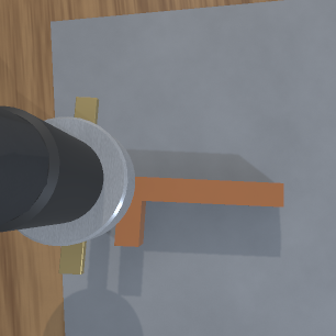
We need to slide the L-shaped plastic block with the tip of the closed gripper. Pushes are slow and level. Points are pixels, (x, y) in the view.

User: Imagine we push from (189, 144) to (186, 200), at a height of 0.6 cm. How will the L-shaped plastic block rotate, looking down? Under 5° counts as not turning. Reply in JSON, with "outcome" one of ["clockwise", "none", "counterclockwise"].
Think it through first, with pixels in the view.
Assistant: In the view, it goes mostly down.
The center of mass is at (186, 198).
The push's line passes through the center of mass.
Pushing down, through the center of mass, slides it with almost no turn.
Answer: {"outcome": "none"}
